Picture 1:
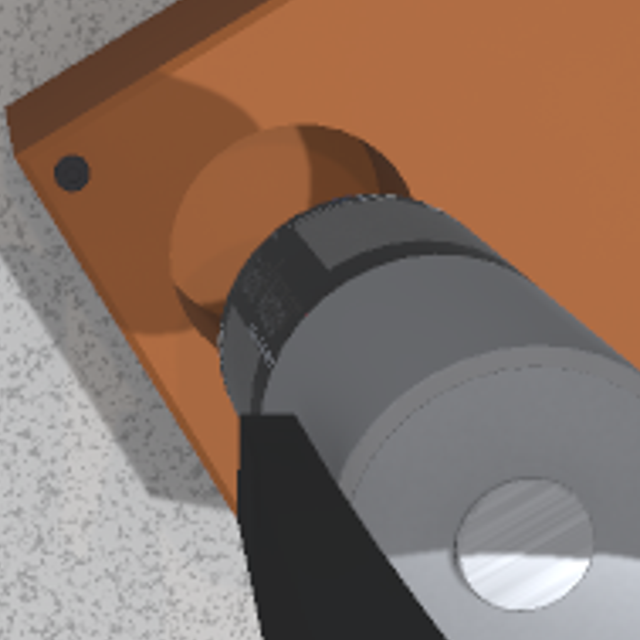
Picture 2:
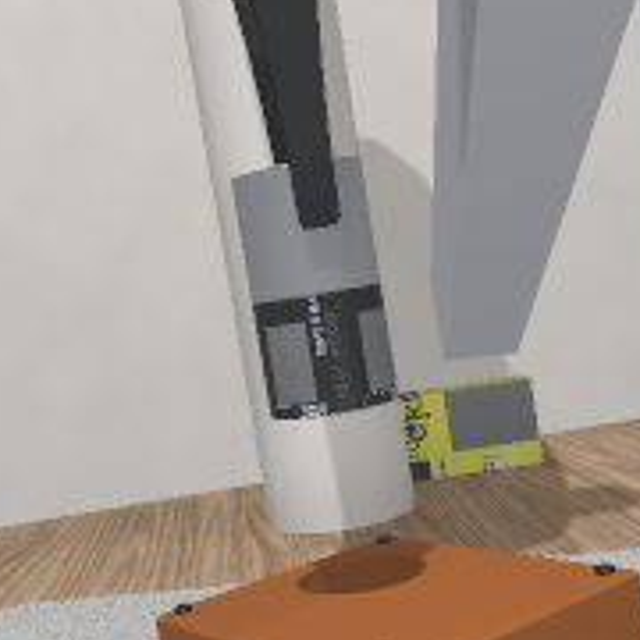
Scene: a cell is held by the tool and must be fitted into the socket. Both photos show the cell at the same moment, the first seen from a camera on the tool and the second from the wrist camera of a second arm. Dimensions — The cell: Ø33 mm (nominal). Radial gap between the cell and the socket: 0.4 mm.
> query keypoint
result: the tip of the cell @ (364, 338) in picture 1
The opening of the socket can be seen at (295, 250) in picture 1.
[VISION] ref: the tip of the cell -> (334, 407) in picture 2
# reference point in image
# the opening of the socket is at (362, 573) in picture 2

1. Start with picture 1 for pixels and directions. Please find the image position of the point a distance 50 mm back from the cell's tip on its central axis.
(486, 495)
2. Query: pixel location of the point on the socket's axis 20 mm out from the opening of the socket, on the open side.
(324, 288)
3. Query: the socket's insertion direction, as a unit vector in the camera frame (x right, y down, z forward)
[-0.06, -0.31, 0.95]
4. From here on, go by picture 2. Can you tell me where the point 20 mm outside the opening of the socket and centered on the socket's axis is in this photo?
(349, 497)
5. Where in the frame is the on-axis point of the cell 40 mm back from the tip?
(309, 251)
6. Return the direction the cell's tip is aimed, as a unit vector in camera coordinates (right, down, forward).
[0.16, 0.98, 0.06]
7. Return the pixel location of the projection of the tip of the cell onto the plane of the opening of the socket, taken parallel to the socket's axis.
(362, 573)
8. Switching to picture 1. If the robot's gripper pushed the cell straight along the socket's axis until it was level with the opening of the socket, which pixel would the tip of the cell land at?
(296, 250)
